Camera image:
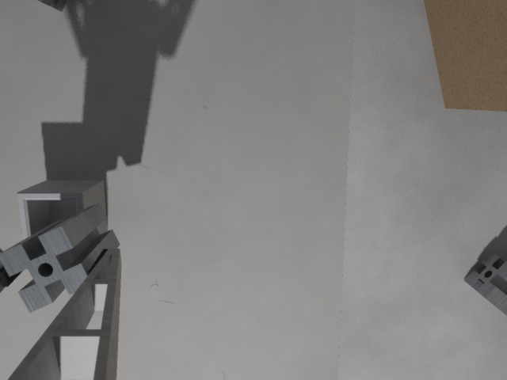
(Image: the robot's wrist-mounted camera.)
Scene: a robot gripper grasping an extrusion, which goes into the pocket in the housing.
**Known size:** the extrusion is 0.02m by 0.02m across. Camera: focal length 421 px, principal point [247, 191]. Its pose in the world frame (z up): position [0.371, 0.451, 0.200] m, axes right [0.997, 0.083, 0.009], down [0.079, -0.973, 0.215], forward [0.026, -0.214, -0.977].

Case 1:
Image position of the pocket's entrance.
[52, 223]

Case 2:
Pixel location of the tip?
[87, 233]

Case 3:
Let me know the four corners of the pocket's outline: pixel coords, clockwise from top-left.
[25, 200], [74, 200], [78, 246], [30, 246]

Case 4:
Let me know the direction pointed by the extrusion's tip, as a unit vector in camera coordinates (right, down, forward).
[-0.14, -0.11, 0.98]

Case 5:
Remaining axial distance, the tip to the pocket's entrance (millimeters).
4 mm

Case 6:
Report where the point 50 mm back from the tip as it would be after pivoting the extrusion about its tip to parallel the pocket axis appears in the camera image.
[28, 284]

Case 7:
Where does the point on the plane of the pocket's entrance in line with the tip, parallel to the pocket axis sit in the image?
[91, 230]

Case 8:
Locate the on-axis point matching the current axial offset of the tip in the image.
[47, 227]

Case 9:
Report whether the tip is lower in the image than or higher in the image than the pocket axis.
lower

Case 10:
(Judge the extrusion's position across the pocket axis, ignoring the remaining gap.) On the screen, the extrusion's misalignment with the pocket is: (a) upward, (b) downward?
(b) downward

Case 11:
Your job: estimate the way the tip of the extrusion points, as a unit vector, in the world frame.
[-0.12, -0.12, -0.99]

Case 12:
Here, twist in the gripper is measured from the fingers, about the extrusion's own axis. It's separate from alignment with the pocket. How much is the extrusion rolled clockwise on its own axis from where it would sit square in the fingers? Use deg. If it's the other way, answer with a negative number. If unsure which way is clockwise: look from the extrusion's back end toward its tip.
-24

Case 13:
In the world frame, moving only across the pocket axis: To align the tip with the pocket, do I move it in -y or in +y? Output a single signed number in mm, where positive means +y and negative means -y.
+2

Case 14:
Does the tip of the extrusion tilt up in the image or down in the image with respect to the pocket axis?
down

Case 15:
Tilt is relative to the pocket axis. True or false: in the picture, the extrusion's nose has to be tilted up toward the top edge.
True

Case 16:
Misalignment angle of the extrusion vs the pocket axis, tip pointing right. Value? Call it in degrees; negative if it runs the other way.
-7

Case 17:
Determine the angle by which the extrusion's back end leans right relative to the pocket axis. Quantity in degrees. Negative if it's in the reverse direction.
+7

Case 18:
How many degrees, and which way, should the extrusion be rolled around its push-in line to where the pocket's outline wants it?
23° clockwise.

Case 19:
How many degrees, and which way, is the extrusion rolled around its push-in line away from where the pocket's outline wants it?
23° counterclockwise.

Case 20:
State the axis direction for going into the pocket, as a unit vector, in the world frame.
[0.00, 0.00, -1.00]

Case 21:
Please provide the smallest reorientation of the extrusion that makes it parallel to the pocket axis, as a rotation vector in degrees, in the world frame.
[7, -7, 0]

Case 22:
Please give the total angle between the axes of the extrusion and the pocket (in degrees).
10°
